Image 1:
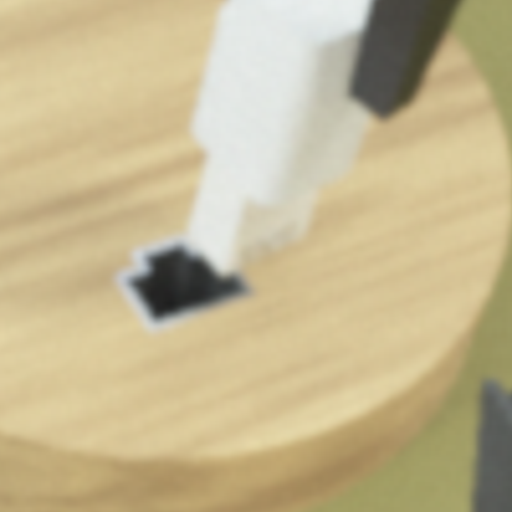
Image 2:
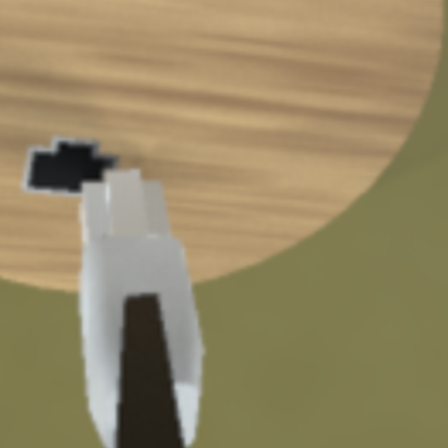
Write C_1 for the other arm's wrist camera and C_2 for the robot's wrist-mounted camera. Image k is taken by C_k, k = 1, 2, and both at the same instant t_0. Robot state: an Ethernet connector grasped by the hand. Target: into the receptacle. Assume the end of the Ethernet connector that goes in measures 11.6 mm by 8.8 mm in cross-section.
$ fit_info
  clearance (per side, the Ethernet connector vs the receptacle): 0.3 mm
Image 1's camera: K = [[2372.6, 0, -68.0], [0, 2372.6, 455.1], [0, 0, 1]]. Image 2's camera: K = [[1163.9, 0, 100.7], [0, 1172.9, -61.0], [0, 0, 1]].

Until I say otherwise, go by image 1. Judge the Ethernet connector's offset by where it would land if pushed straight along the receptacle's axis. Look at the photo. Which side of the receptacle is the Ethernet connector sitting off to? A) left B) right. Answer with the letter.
B
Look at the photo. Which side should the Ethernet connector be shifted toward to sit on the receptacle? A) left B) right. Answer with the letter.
A
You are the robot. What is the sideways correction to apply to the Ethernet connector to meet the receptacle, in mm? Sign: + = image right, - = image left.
-5.4 mm
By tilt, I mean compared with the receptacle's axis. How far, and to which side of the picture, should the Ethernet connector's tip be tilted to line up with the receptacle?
2° to the right
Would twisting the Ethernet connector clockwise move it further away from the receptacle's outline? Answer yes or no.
No
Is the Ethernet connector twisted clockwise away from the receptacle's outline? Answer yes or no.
No
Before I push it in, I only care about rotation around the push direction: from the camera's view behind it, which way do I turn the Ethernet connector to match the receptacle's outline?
Clockwise
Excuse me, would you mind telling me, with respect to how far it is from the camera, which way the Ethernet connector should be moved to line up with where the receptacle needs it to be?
Nearer the camera
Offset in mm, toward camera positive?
-4.9 mm
